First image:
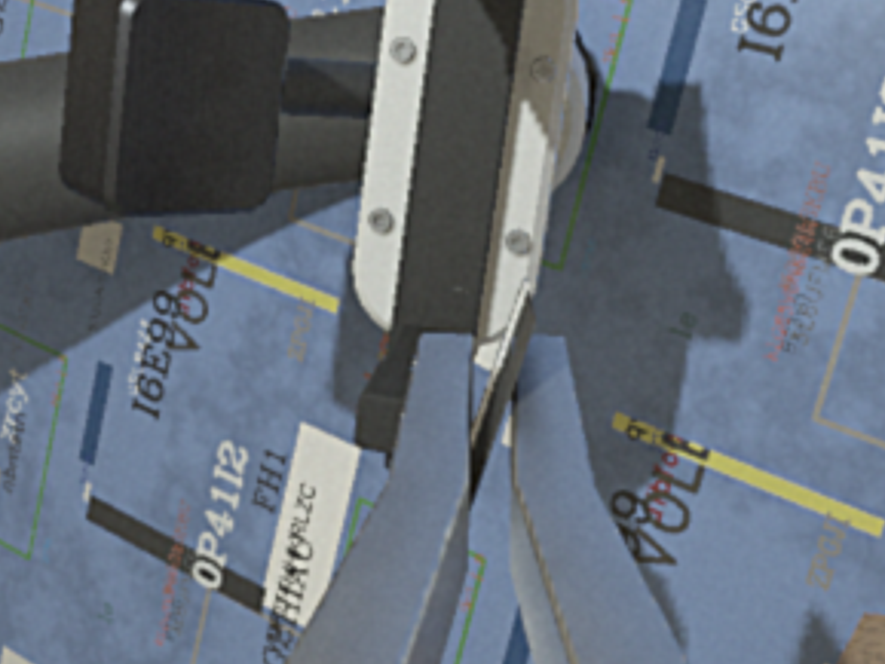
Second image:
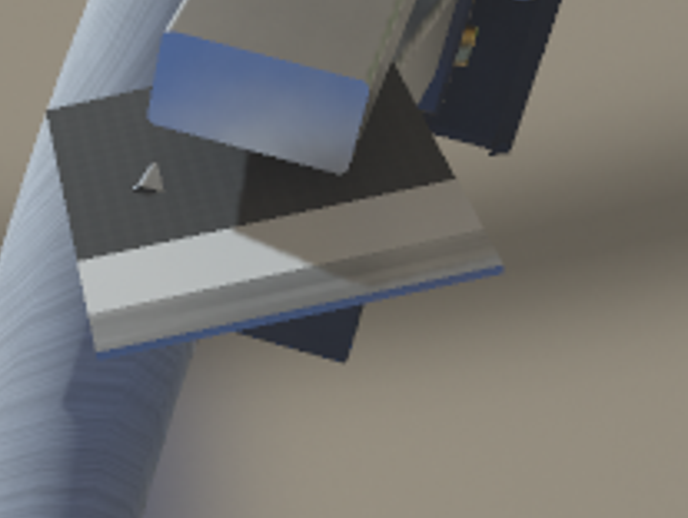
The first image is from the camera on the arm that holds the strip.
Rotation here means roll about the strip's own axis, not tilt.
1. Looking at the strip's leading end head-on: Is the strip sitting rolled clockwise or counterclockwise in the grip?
counterclockwise

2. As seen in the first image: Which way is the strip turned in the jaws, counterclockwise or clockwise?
clockwise

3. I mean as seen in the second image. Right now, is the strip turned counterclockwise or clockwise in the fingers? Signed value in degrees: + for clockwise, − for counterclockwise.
-18

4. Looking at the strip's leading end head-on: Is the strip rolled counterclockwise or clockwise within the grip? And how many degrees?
18 degrees counterclockwise
